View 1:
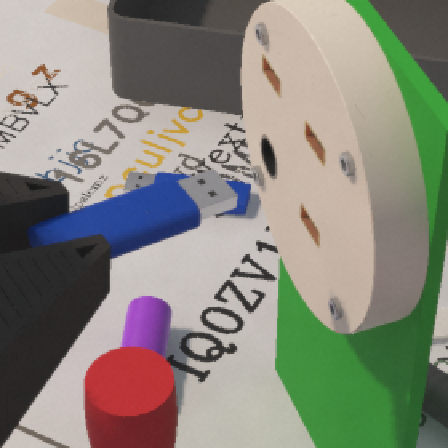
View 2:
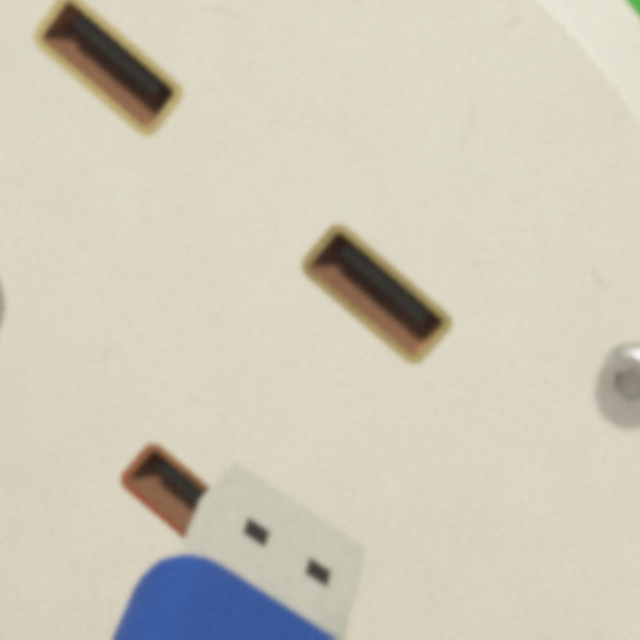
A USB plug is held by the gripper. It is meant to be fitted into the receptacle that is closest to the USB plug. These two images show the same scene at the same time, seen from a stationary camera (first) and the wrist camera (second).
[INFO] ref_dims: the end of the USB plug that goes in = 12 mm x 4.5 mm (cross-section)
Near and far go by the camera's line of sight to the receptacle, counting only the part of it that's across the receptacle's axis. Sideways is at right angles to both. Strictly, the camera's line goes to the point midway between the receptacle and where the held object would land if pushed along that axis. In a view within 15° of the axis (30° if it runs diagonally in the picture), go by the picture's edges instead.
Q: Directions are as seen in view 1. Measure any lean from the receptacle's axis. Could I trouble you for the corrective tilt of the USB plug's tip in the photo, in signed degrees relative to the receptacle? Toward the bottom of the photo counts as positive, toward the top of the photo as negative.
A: +5°
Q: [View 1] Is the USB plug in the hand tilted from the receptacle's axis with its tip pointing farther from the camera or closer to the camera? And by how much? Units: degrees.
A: Farther, 11°
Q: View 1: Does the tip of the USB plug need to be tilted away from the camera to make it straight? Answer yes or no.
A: no
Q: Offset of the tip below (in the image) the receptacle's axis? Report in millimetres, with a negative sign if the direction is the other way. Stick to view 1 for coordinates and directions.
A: 5.7
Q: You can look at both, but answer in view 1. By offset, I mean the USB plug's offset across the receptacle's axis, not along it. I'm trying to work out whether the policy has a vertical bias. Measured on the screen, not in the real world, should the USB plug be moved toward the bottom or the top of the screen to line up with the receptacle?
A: Top
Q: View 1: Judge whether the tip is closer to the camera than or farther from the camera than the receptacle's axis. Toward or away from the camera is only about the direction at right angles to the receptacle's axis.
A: Closer
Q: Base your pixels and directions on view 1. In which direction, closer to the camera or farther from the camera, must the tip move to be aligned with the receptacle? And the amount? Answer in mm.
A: Farther, 2.0 mm
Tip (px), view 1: (225, 187)
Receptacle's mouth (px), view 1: (314, 143)
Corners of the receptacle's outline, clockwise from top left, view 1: (306, 122), (324, 150), (323, 164), (305, 136)
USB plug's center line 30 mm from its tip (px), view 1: (123, 223)
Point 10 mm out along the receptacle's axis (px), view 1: (280, 151)
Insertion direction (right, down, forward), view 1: [0.93, -0.23, 0.30]
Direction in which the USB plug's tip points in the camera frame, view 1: [0.83, -0.30, 0.47]
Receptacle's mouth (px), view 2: (376, 294)
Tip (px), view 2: (284, 523)
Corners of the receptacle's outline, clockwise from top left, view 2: (338, 229), (446, 321), (413, 357), (307, 267)
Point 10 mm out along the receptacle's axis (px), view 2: (335, 344)
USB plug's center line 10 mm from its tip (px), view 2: (255, 614)
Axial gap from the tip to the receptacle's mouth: 27.5 mm
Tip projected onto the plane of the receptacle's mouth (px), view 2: (405, 354)
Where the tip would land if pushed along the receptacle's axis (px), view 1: (322, 163)
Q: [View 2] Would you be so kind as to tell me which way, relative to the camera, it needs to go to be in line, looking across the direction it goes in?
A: Toward the camera
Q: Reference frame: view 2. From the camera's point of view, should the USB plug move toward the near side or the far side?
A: Toward the near side.
